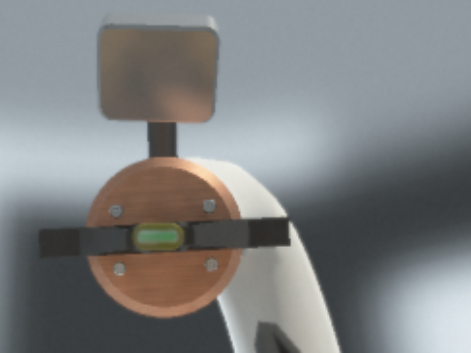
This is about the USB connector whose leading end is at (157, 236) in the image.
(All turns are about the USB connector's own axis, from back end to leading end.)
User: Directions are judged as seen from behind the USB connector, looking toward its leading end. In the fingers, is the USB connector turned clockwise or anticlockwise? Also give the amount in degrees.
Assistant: Anticlockwise, 2 degrees
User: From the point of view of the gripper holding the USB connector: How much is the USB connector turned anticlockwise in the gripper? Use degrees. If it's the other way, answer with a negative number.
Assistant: 2
